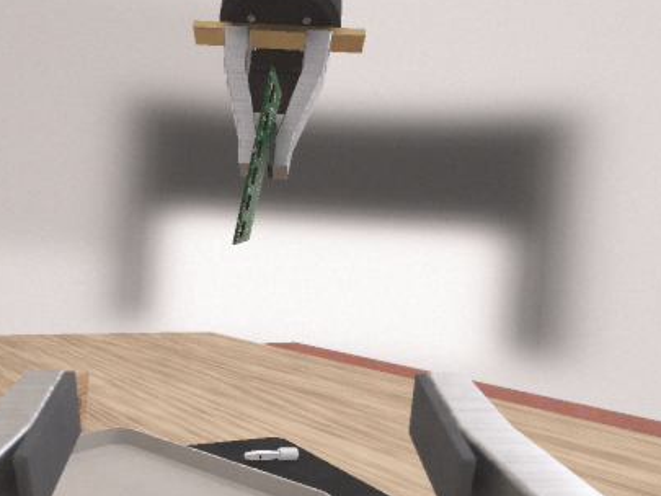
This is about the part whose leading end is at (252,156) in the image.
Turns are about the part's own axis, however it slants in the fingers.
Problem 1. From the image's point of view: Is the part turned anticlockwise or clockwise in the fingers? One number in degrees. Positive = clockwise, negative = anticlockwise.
+8
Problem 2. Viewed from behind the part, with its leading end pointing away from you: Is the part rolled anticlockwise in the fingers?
yes
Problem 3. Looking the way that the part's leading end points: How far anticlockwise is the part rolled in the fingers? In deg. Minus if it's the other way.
+8
